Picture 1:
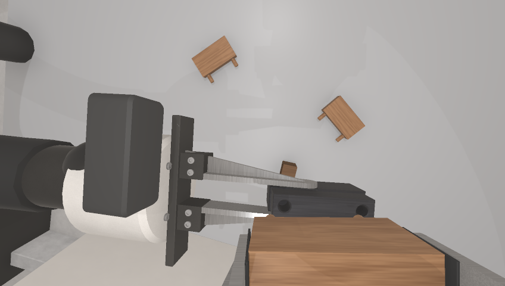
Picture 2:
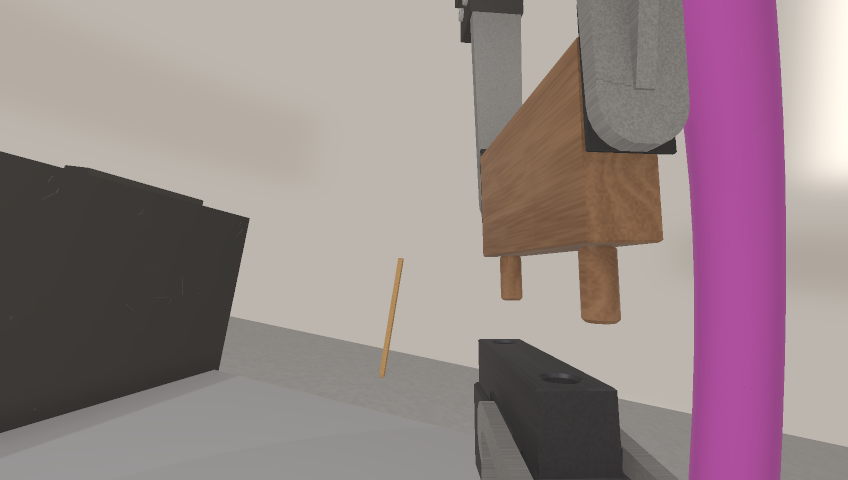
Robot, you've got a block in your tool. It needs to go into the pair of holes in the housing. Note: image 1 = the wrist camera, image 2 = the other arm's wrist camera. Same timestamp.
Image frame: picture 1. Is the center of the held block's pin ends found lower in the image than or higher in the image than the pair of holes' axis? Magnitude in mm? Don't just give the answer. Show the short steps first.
Leading end at [313, 219], pair of holes at [323, 208]
Gap along the axis ≈ 12.2 mm
Pushed straight in, it lands at [308, 211]
Its miss has a component of 3.1 px toward the bottom of the picture
Scale that way ≈ 1.71 px/mm
Offset = 3.1 / 1.71 = 1.8 mm
So: 1.8 mm lower
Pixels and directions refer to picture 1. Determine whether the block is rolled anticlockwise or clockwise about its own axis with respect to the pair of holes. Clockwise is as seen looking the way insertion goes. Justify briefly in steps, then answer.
Across its leading end, its midline runs from [264, 219] to [363, 220]
Matched to the pair of holes, that would run from [265, 215] to [363, 224]
So it's rolled about 4° anticlockwise
So: Anticlockwise
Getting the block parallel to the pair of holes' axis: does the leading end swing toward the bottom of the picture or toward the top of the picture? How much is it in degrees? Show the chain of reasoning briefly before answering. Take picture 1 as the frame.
Leading end at [313, 219]
30 mm back along its center line: [329, 248]
If it were straight, that would be at [333, 249]
The difference has a component of 1.2 px toward the top of the picture
At about 2.56 px/mm, that's 1.2 / 2.56 = 0.5 mm
Its rear end leans asin(0.5 / 30) = 1° that way, so its leading end points toward the bottom of the picture
So: 1° up
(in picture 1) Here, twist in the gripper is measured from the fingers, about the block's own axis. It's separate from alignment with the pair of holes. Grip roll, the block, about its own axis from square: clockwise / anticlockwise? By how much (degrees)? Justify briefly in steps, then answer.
Across its leading end, its midline runs from [264, 219] to [363, 220]
Square in the fingers, that would run from [264, 219] to [363, 220]
So it's rolled about 0°
So: 0°
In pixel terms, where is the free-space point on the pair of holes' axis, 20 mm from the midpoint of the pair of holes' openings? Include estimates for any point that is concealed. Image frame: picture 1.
[335, 222]
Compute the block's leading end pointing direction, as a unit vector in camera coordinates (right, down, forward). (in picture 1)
[0.07, -0.01, 1.00]
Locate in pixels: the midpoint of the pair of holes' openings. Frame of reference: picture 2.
[525, 355]
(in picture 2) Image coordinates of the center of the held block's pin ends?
[544, 308]
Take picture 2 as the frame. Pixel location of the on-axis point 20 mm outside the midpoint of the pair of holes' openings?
[522, 275]
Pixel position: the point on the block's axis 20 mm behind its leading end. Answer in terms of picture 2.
[540, 222]
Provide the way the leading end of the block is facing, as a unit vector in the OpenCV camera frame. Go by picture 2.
[0.01, 1.00, -0.08]
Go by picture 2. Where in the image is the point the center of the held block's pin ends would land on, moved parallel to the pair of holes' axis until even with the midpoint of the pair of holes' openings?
[546, 362]
